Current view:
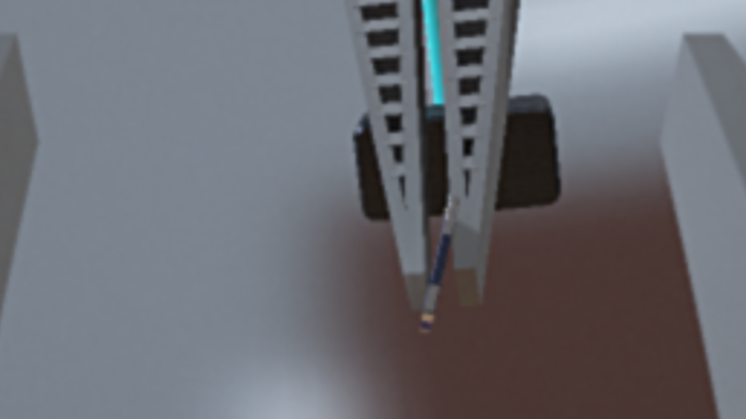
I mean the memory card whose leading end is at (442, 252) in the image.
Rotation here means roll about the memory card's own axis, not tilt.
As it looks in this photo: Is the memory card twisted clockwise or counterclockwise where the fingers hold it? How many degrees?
17° clockwise
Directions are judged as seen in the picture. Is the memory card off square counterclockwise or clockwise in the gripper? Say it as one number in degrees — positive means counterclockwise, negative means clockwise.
-17
